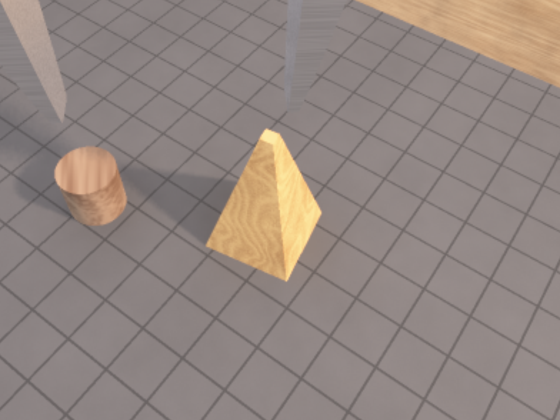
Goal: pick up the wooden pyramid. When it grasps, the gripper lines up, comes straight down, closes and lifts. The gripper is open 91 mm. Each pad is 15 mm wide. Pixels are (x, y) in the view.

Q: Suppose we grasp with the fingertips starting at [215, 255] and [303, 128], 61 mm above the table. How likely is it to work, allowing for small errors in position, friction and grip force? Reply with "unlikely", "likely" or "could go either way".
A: likely
